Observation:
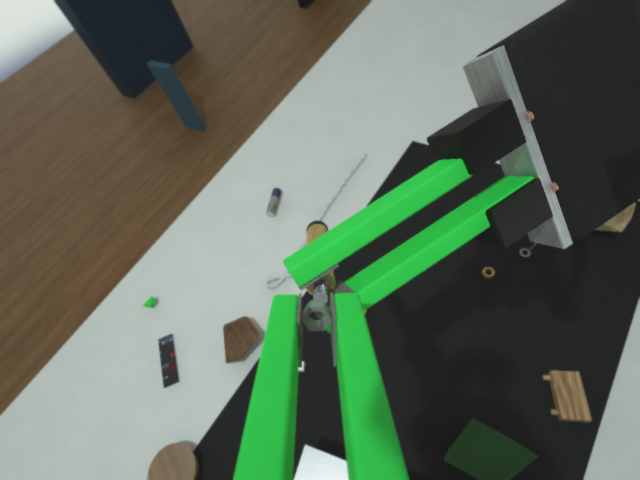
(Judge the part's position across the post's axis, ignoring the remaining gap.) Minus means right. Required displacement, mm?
-1.9 mm
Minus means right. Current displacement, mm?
1.9 mm
